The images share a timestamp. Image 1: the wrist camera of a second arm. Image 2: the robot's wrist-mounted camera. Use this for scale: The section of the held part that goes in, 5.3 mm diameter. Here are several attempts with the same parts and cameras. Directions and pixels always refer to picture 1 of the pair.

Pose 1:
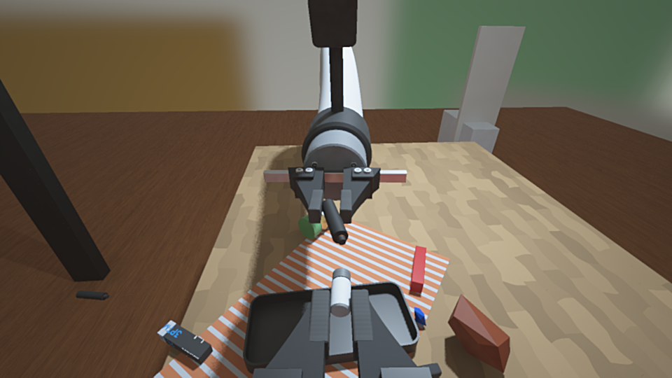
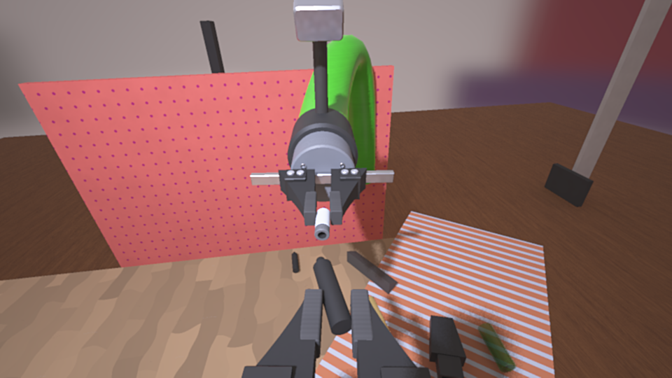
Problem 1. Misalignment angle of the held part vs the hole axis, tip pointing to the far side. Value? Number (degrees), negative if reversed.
1
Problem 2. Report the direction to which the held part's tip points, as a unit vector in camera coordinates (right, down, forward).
[0.24, 0.48, -0.84]
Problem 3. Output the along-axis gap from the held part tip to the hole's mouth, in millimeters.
23.9 mm

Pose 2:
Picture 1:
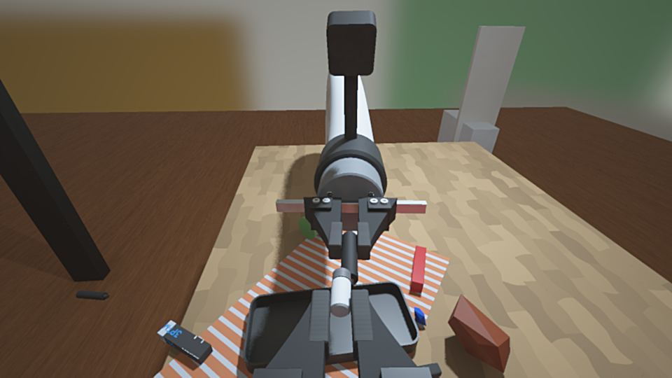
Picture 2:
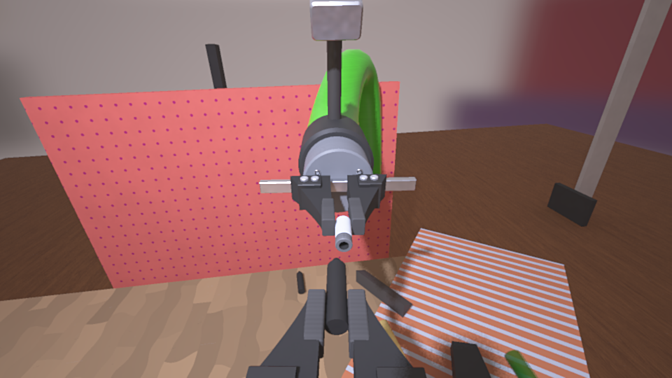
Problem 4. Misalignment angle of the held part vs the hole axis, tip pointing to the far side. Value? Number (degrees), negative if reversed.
1
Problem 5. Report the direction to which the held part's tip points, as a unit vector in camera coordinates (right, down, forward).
[-0.05, 0.50, -0.87]
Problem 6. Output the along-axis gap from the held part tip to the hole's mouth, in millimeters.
0.8 mm
